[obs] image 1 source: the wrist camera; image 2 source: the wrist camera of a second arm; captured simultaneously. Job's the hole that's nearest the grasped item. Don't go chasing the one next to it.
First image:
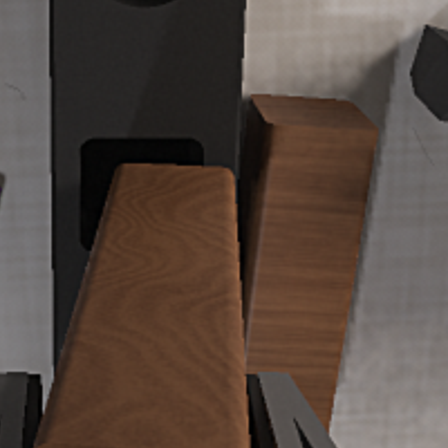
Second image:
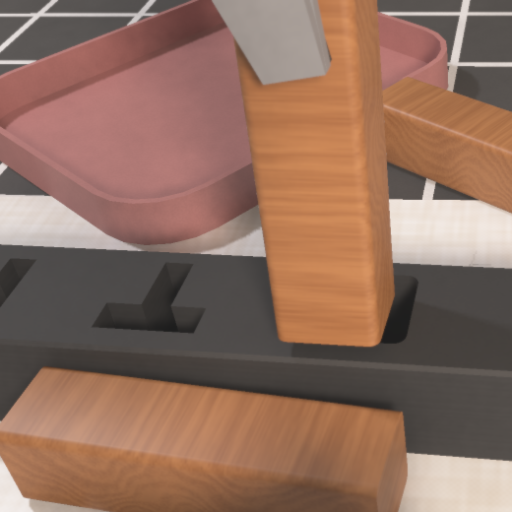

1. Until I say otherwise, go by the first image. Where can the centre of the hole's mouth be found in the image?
x=140, y=196
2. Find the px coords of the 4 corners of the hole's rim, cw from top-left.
x=79, y=137, x=204, y=137, x=200, y=252, x=79, y=252
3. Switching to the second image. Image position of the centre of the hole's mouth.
x=361, y=306
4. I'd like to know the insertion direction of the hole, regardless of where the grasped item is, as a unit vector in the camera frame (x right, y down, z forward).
[0.05, 0.77, 0.64]
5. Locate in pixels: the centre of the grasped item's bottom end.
x=338, y=314
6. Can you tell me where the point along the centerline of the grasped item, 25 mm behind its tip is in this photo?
x=329, y=225
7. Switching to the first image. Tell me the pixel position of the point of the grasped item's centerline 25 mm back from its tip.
x=166, y=274
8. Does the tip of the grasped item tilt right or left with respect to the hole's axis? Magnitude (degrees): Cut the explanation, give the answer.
7° right
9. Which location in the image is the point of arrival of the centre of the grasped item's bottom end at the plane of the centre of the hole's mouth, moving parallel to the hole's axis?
x=171, y=215
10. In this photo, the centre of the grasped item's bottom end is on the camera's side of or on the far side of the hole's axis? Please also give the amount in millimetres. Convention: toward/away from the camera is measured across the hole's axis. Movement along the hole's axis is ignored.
6 mm to the far side
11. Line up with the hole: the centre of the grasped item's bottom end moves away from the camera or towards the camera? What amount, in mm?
6 mm towards
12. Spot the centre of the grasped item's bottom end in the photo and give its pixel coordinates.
x=172, y=220
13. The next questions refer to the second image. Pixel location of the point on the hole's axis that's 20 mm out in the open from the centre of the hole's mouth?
x=354, y=243
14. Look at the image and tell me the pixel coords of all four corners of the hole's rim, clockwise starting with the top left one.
x=323, y=271, x=419, y=276, x=405, y=344, x=299, y=338
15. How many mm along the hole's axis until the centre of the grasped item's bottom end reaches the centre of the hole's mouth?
3 mm
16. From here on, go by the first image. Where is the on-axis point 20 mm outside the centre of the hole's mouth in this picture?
x=146, y=234
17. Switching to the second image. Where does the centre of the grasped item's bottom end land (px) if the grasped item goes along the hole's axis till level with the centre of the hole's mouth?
x=339, y=322
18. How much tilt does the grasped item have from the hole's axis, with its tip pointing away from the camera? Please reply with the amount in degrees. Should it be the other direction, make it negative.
-7
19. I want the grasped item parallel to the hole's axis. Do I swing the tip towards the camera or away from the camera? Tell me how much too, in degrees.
7° away
